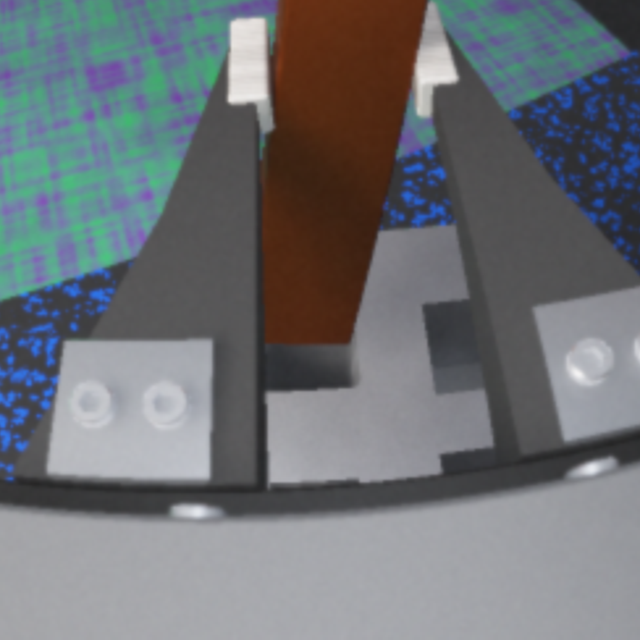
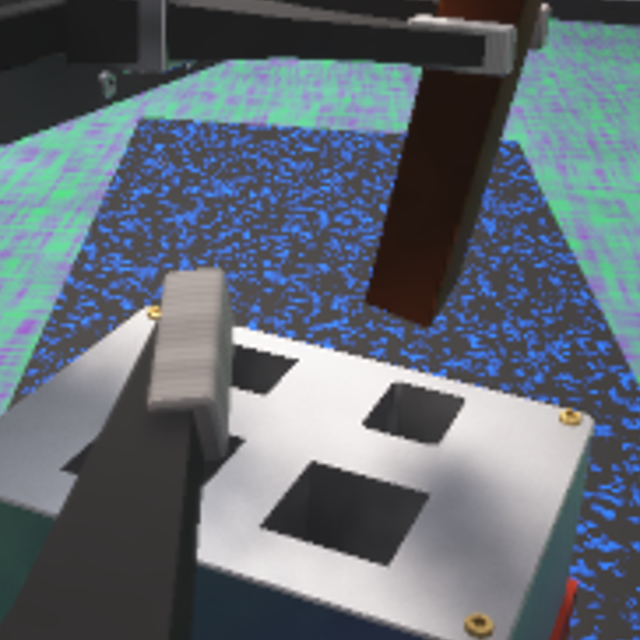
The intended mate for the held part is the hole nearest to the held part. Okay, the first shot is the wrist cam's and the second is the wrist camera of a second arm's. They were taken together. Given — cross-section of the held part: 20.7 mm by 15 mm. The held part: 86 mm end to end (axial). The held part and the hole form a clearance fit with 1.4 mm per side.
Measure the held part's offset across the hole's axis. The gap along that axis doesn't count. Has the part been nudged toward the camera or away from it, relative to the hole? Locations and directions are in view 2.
Away from it
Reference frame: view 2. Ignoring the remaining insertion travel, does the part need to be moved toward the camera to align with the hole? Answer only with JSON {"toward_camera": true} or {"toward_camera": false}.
{"toward_camera": true}
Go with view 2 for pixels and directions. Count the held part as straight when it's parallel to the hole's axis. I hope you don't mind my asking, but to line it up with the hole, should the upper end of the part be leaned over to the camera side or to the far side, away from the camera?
Far side
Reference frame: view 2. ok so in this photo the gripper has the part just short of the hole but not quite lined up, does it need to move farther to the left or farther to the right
farther to the right
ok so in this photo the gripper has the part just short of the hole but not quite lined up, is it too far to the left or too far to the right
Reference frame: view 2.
too far to the left
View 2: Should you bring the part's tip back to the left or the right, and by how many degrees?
The right, 7.8°
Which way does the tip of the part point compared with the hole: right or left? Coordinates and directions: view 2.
Left
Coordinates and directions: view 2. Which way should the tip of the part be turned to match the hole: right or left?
Right
